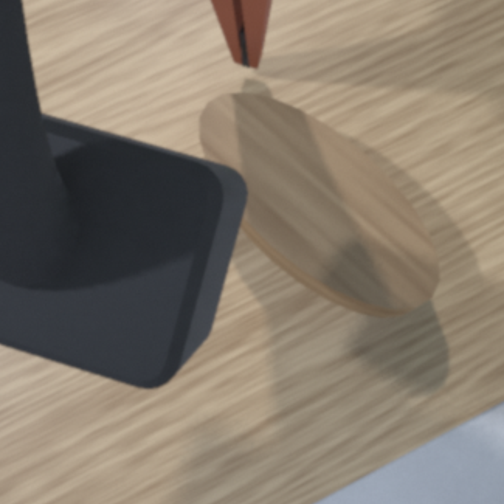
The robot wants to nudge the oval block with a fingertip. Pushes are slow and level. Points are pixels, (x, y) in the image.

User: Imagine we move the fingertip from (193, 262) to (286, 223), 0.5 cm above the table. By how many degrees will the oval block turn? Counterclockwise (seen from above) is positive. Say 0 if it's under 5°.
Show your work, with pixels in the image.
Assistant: In the image, it goes mostly right.
The center of mass is at (314, 207). Projected to the push's height, it's at (313, 212).
The push's line passes through the center of mass.
Pushing right, through the center of mass, slides it with almost no turn.
Answer: 0
